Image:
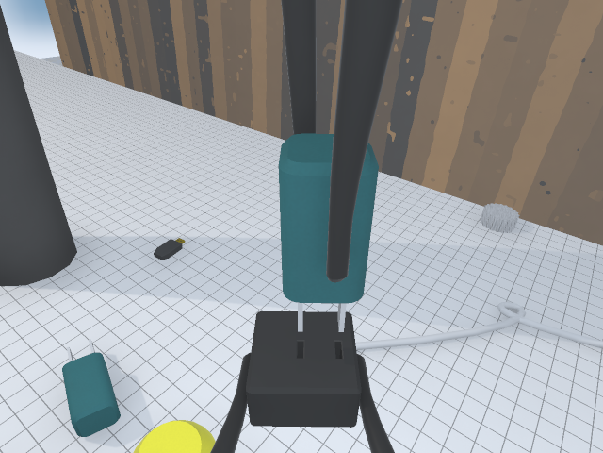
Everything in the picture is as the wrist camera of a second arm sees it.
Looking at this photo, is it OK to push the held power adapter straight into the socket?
Yes. It's lined up and straight, so guide it straight in.
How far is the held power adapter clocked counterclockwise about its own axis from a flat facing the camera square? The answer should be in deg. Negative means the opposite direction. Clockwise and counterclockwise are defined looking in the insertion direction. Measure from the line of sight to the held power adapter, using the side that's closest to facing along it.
3
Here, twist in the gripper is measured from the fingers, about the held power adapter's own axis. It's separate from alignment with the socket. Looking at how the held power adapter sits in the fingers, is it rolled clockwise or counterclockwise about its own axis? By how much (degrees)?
Clockwise, 17 degrees
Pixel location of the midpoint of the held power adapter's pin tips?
[320, 325]
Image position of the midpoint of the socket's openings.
[319, 349]
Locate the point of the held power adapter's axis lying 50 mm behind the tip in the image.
[326, 184]
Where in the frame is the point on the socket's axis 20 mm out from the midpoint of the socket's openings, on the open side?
[321, 305]
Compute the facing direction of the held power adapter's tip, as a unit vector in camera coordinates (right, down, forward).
[0.00, 0.83, 0.55]
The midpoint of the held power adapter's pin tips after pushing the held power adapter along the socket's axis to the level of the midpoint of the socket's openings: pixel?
[319, 349]
